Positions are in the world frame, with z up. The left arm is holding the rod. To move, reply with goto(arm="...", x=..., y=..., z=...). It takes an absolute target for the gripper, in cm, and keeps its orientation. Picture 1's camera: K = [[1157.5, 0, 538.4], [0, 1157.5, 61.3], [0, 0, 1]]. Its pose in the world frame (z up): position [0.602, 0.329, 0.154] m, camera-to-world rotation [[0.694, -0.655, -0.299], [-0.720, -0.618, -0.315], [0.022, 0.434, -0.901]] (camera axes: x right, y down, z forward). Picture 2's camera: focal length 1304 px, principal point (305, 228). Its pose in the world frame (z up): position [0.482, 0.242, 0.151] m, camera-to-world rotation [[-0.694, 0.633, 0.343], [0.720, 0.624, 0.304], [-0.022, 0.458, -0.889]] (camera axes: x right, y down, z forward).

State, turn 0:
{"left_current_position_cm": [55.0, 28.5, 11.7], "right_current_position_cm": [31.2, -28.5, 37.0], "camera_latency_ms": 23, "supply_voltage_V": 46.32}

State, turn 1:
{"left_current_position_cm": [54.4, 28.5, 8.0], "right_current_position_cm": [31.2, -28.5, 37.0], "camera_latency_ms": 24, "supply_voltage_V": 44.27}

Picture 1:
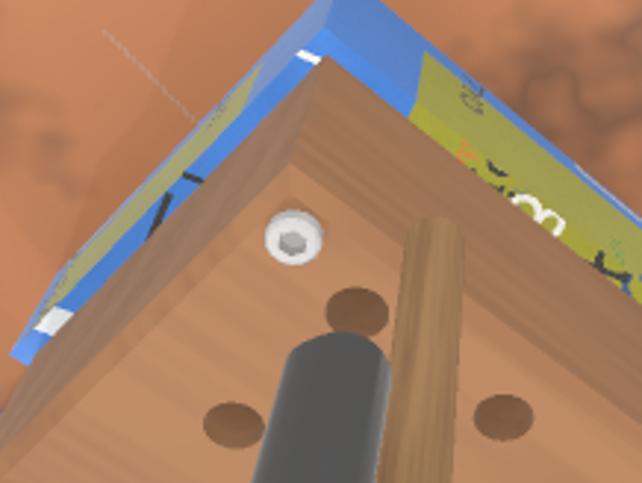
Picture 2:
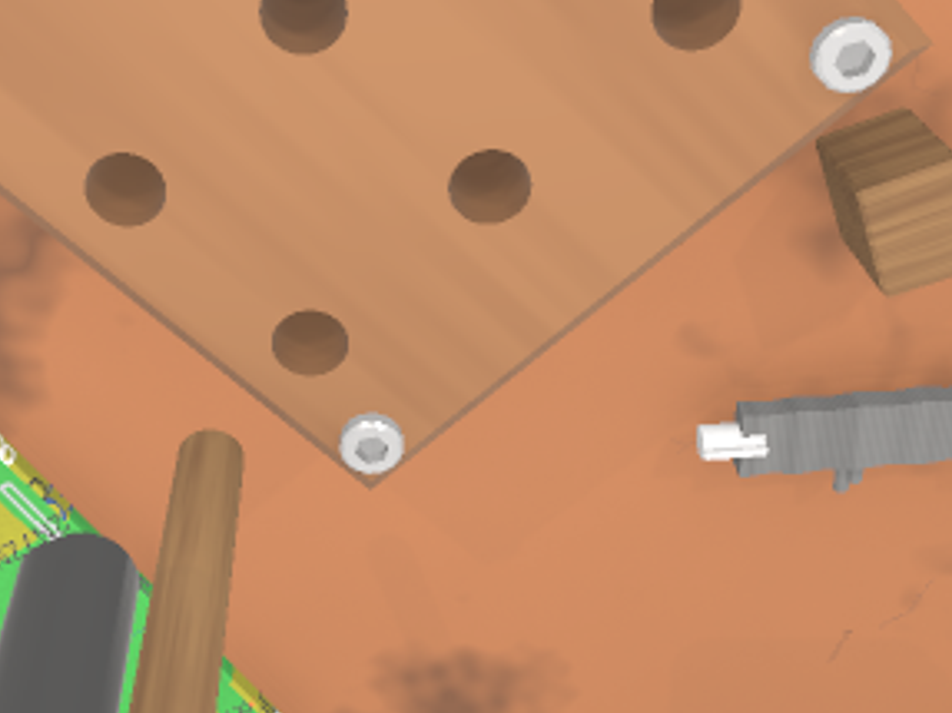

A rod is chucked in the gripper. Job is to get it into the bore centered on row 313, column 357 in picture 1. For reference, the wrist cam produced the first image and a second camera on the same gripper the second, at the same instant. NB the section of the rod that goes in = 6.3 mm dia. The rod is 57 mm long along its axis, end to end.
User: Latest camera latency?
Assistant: 24 ms
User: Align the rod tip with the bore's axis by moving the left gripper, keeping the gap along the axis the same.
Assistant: goto(arm="left", x=52.9, y=28.4, z=8.0)
